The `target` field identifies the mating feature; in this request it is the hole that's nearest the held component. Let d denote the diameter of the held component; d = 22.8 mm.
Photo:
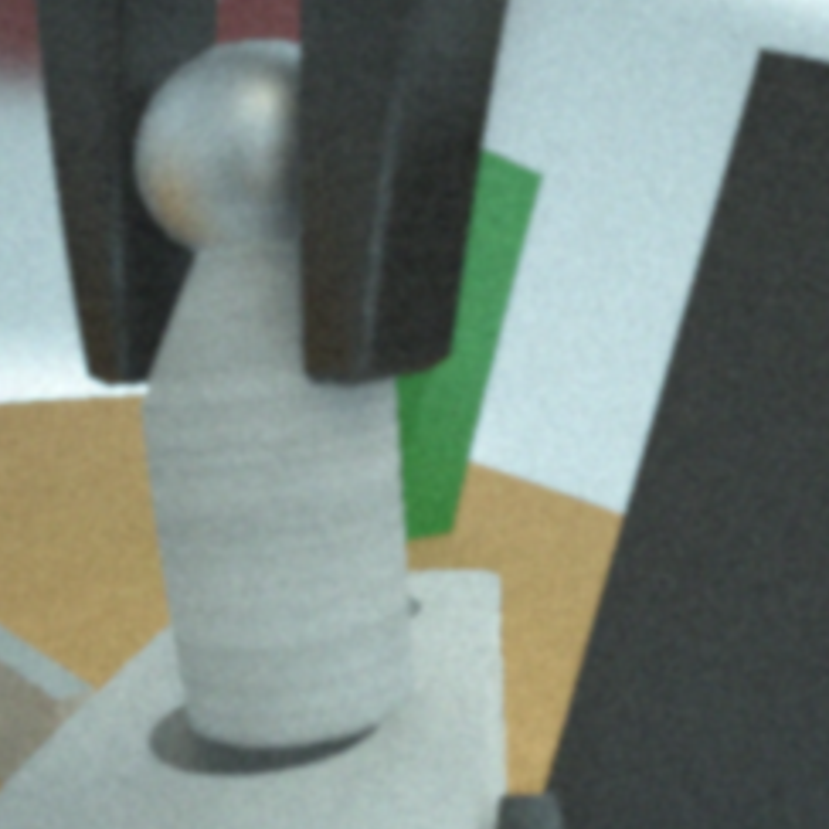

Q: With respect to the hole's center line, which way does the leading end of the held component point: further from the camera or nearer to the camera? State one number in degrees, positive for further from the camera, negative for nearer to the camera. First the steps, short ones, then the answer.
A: Leading end at [301, 698]
50 mm back along its center line: [254, 172]
If it were straight, that would be at [267, 173]
The difference has a component of 2.3 px nearer to the camera
At about 1.95 px/mm, that's 2.3 / 1.95 = 1.2 mm
Its tail end leans asin(1.2 / 50) = 1° that way, so its leading end points further from the camera
Answer: +1
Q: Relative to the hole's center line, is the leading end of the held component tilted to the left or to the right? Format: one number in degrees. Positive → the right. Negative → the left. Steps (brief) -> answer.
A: Leading end at [301, 698]
50 mm back along its center line: [254, 172]
If it were straight, that would be at [267, 173]
The difference has a component of 13.6 px to the left
At about 11.4 px/mm, that's 13.6 / 11.4 = 1.2 mm
Its tail end leans asin(1.2 / 50) = 1° that way, so its leading end points to the right
Answer: +1
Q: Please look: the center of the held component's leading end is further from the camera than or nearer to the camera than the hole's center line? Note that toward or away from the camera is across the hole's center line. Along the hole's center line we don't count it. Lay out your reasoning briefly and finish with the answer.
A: Leading end at [301, 698], hole at [264, 722]
Gap along the axis ≈ 0.7 mm
Pushed straight in, it lands at [302, 705]
Its miss has a component of 11.8 px further from the camera
Scale that way ≈ 3.82 px/mm
Offset = 11.8 / 3.82 = 3.1 mm
Answer: further
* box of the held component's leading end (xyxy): [193, 658, 410, 748]
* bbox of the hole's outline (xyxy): [147, 679, 383, 776]
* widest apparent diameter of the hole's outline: 238 px
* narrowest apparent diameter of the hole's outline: 91 px
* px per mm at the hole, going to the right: 10.3
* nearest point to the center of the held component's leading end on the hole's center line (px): [263, 715]
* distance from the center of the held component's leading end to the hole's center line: 4.9 mm
